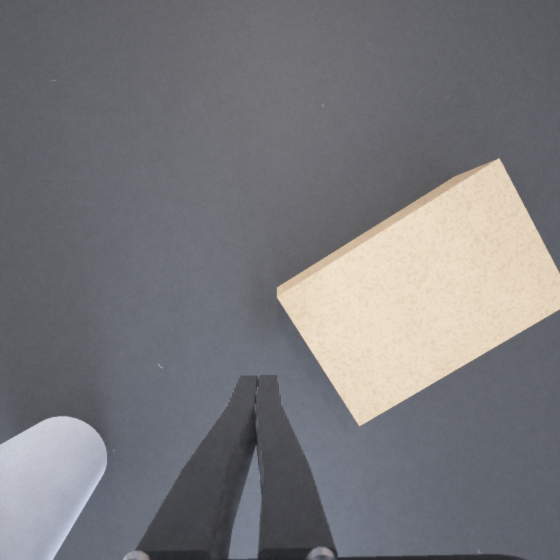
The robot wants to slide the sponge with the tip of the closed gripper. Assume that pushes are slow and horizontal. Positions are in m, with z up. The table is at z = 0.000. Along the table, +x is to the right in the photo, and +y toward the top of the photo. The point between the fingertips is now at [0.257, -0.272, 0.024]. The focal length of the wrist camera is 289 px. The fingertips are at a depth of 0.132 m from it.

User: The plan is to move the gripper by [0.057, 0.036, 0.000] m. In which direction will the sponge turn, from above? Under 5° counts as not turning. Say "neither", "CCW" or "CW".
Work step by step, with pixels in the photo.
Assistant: The push goes from [258, 394] to [385, 318].
In the photo, it goes mostly right.
The center of mass is at [410, 293]. Projected to the push's height, it's at [419, 296].
The push's line passes through the center of mass.
Pushing right, through the center of mass, slides it with almost no turn.
Answer: neither
